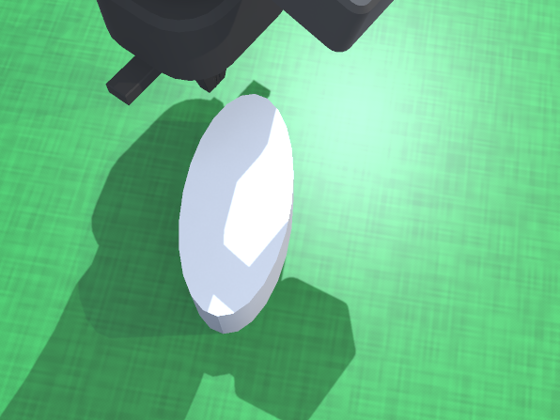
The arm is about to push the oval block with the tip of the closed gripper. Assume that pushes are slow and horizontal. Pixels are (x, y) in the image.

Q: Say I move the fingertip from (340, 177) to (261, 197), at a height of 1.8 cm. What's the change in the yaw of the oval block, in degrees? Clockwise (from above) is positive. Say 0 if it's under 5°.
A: 0
